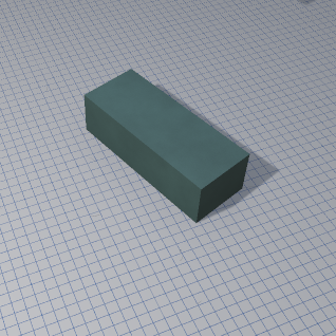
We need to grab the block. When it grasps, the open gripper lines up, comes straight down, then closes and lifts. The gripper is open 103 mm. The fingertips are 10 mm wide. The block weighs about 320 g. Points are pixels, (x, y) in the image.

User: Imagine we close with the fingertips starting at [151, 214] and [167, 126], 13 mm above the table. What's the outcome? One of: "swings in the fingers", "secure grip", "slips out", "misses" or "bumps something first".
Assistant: bumps something first
